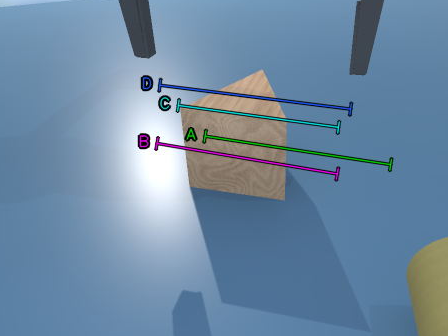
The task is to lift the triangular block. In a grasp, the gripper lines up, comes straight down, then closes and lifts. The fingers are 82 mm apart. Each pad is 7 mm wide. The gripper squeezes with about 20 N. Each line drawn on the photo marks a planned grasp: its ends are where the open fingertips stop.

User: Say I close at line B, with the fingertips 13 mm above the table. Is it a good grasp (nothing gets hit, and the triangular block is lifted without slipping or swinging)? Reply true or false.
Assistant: true
